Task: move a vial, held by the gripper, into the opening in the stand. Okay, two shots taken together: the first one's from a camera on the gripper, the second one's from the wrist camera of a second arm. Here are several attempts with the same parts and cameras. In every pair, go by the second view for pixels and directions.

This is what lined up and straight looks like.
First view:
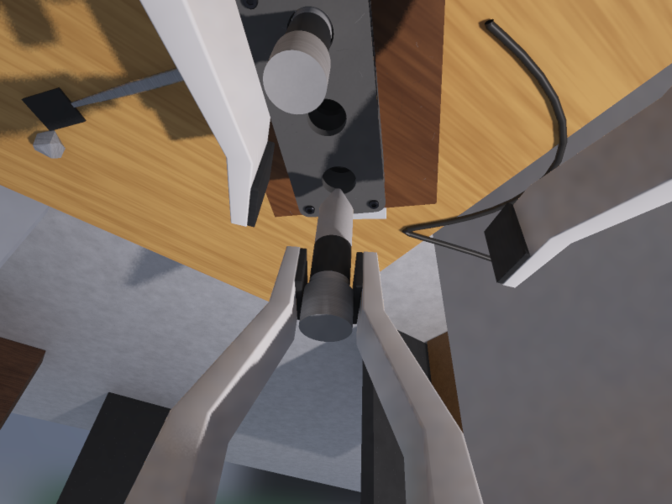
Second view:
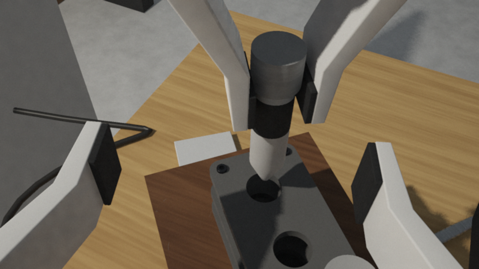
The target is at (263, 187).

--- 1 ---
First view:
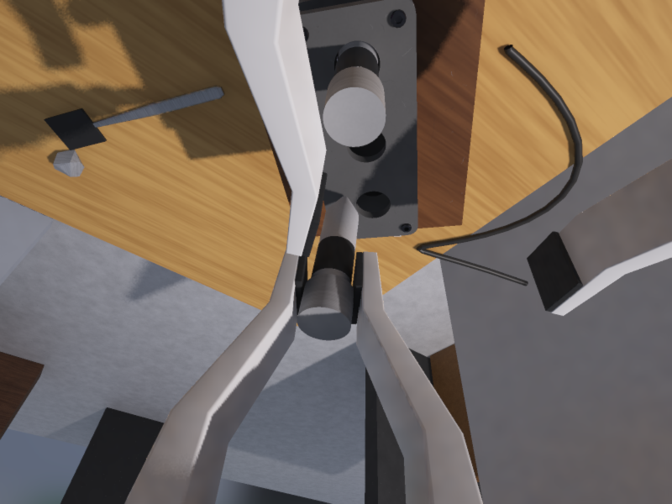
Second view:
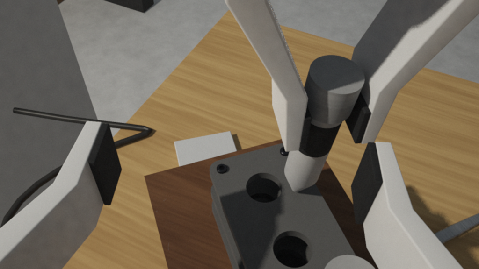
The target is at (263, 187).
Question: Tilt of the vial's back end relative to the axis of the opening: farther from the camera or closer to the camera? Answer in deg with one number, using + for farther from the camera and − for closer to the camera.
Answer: -2
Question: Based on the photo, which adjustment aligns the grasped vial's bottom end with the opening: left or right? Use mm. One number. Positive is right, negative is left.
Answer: -13.7
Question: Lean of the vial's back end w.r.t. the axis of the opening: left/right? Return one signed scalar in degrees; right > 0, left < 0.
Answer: 4
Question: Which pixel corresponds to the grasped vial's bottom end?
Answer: (295, 188)

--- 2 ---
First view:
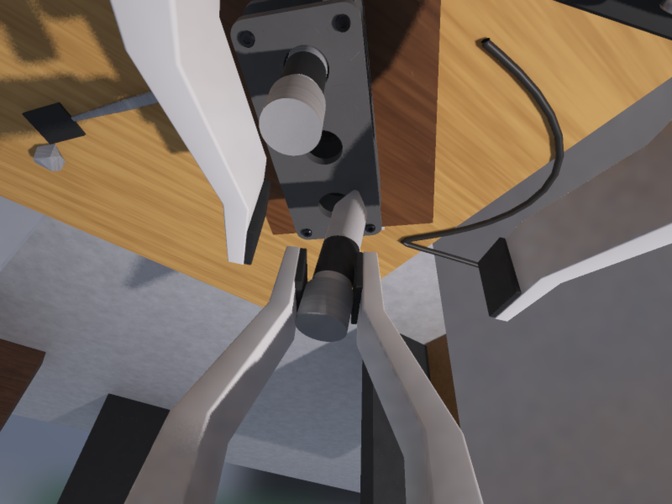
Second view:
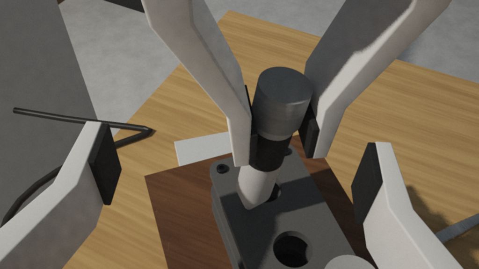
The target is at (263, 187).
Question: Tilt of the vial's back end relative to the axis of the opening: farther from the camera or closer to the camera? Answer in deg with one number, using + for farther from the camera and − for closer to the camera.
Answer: 2
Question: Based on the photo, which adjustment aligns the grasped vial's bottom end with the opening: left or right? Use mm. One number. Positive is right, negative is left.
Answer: 5.9
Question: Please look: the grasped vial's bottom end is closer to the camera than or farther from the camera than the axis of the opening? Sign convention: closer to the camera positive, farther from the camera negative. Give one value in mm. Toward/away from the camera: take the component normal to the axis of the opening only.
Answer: 11.0
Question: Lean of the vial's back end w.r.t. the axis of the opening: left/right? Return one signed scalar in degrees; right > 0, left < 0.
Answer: 7
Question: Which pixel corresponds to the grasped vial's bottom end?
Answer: (248, 206)

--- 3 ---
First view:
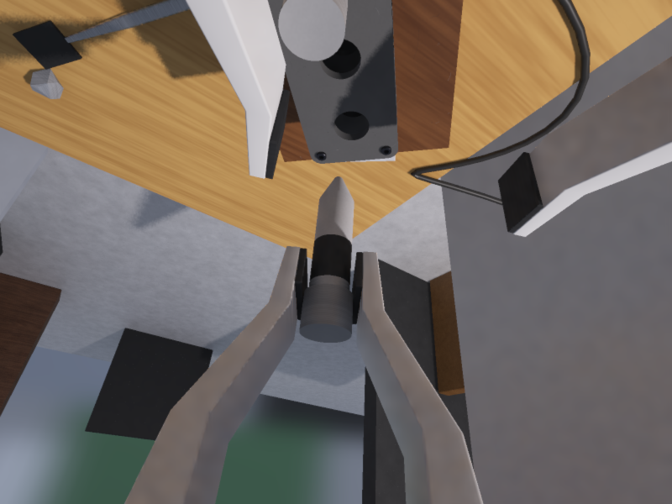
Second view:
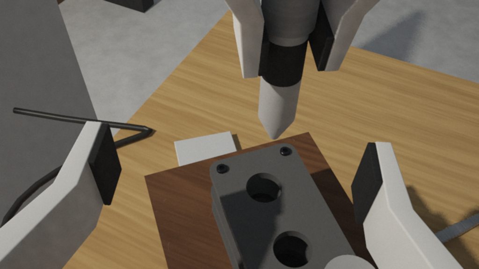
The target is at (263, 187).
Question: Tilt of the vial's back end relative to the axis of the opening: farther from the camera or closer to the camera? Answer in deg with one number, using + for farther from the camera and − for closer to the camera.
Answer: 0
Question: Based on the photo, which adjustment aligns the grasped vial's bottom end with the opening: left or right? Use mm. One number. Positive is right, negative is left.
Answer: -1.7
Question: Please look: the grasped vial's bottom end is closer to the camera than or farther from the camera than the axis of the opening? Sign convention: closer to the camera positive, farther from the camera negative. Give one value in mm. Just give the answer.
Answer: -8.1
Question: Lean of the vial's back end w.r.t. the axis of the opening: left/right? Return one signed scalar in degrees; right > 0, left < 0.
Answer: 0
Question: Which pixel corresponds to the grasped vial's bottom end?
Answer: (273, 136)
